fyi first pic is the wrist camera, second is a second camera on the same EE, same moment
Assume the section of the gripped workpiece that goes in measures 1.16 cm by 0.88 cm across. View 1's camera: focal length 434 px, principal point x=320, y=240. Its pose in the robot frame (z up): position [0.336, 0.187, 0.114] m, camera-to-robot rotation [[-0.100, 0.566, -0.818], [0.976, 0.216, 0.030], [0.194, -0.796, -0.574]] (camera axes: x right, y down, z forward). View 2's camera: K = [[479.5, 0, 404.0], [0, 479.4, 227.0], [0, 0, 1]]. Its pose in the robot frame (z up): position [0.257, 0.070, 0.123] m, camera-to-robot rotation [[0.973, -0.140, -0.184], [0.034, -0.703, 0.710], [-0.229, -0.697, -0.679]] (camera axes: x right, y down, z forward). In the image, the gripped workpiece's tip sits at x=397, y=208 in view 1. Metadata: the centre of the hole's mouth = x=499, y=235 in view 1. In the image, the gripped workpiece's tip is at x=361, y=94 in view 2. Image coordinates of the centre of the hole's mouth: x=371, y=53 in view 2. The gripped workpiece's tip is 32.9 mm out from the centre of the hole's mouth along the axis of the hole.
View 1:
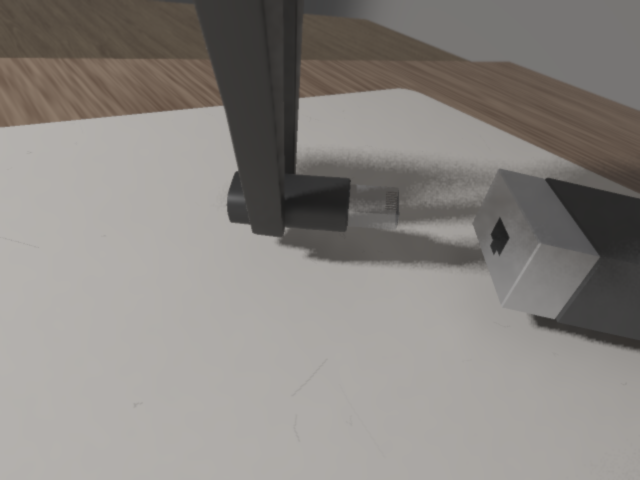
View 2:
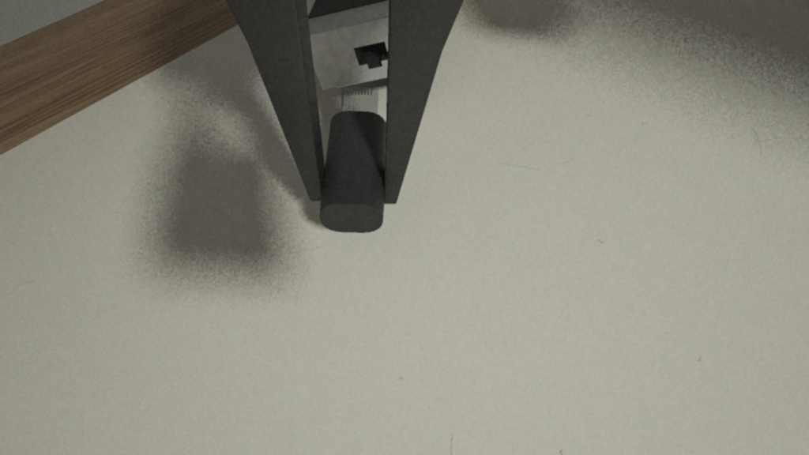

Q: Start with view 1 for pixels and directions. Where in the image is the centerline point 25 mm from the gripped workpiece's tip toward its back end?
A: x=316, y=202
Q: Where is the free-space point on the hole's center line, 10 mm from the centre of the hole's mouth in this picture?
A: x=468, y=228
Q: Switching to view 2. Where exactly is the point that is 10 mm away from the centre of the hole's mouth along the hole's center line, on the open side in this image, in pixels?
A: x=369, y=65
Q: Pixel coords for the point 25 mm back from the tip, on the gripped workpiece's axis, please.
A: x=356, y=149
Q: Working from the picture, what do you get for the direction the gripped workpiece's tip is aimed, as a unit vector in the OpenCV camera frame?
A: [0.00, -0.81, 0.58]
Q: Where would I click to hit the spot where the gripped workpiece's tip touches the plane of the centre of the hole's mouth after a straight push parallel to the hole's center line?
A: x=369, y=50
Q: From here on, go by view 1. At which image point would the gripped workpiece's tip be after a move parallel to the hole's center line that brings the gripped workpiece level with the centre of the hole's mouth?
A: x=501, y=231
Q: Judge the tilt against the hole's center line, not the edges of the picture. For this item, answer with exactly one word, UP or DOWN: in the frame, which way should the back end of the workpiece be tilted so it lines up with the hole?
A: UP
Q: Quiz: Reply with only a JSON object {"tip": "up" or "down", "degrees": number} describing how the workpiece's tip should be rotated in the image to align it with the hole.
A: {"tip": "down", "degrees": 9}
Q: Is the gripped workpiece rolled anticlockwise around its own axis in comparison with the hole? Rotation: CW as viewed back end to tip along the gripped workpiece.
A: No
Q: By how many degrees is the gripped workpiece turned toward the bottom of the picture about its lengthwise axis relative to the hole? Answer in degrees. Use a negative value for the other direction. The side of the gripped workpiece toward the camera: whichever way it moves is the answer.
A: 16
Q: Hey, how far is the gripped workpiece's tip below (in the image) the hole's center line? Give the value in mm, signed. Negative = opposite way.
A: -1
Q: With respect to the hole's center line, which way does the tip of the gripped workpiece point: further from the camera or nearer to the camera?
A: Nearer
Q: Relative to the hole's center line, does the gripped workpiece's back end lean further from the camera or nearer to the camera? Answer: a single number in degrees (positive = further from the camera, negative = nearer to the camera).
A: 5
